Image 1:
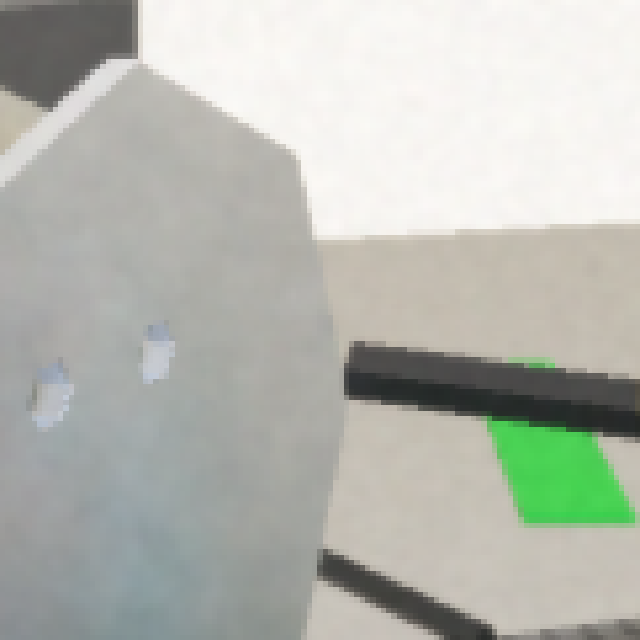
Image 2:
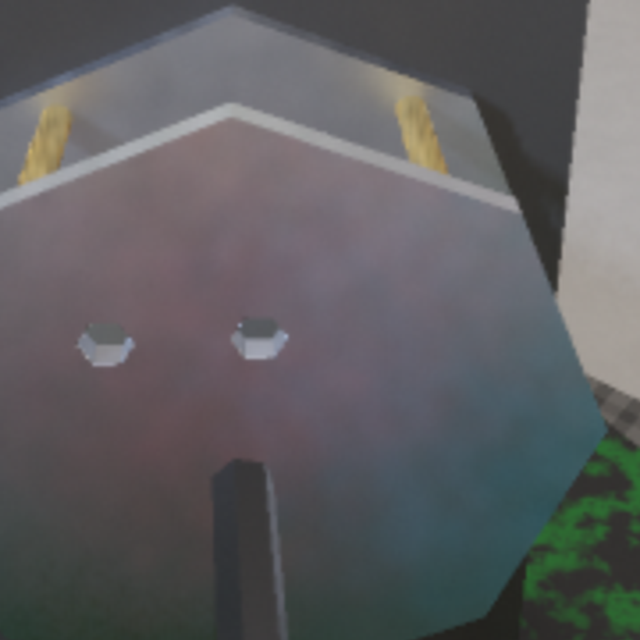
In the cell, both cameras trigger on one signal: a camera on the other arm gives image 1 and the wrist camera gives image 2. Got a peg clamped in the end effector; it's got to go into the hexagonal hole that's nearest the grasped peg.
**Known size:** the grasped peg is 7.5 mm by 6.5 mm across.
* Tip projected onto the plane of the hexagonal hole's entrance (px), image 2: (241, 326)
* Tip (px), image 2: (242, 481)
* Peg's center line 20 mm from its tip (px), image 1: (522, 393)
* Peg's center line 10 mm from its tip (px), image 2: (247, 550)
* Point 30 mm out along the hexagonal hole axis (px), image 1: (376, 386)
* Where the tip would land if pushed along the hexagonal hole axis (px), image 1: (145, 338)
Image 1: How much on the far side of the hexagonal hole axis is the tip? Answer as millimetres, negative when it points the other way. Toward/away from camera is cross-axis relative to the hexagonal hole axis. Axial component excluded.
-2.9
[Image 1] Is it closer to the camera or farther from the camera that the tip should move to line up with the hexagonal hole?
Farther
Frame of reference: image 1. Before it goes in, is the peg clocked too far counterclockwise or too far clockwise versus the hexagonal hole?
clockwise
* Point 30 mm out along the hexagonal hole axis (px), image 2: (263, 504)
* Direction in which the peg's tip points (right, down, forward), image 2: [-0.09, -0.41, 0.91]
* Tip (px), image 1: (355, 370)
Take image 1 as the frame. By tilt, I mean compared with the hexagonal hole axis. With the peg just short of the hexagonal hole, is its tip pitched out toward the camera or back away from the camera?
Out toward the camera
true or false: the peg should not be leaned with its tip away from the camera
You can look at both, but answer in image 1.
false
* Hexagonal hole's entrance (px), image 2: (259, 338)
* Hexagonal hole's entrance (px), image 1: (156, 352)
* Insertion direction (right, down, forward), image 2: [-0.05, -0.42, 0.91]
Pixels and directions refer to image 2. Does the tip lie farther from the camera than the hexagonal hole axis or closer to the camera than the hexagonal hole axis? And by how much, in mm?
2.2 mm closer
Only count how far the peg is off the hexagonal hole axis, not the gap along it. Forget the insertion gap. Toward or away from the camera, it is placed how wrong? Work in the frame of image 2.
Too much toward the camera
